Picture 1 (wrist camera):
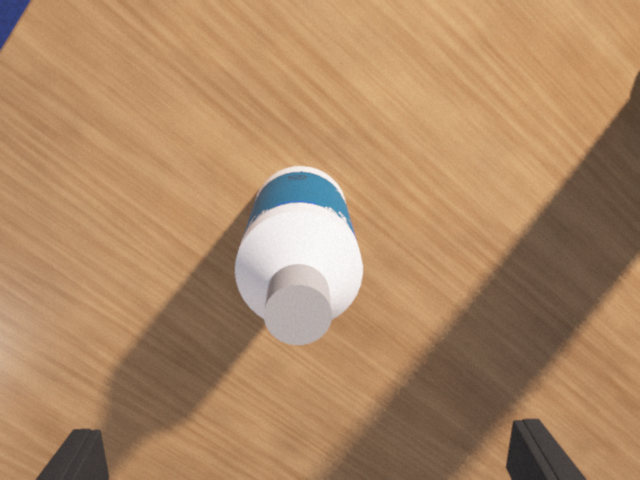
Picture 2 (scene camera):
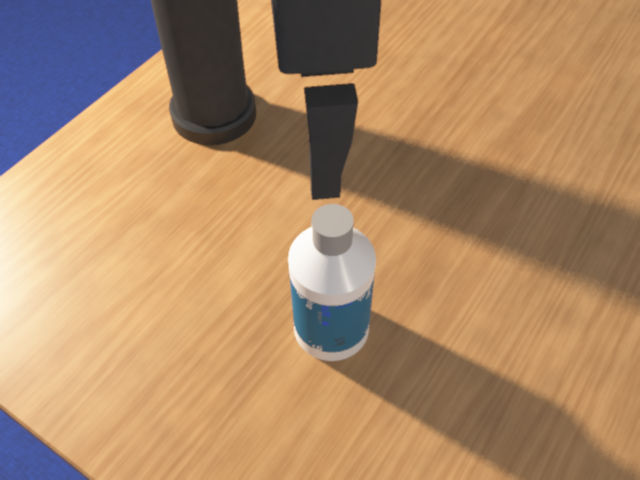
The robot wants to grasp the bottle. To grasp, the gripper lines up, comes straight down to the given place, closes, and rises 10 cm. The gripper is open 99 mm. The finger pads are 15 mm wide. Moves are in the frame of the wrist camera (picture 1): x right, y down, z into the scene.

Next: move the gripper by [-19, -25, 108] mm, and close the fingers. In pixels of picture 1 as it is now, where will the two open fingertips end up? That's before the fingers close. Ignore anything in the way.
[163, 299] and [380, 296]

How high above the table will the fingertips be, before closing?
121 mm

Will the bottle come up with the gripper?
Yes.

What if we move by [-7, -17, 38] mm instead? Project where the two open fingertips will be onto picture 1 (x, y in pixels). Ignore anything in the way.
[133, 348] and [442, 343]

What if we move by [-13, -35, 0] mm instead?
[51, 308] and [455, 301]

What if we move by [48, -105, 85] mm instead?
[308, 111] and [546, 110]
